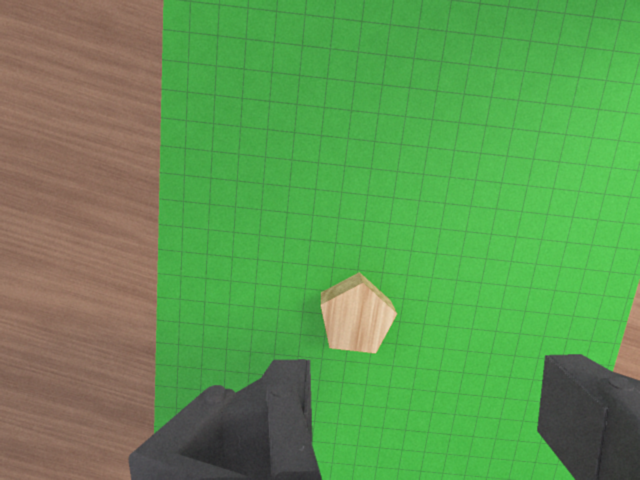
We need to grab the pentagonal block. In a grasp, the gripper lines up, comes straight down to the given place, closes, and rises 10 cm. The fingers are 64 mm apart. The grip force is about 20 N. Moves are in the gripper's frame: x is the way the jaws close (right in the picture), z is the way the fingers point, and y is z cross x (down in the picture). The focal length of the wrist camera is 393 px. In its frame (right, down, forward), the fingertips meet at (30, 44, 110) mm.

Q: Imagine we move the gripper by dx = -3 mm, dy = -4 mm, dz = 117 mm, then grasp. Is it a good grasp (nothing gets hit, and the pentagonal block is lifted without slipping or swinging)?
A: No.

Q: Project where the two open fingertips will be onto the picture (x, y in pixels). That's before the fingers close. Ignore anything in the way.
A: (310, 267) and (423, 265)

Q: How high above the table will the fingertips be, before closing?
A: 4 mm
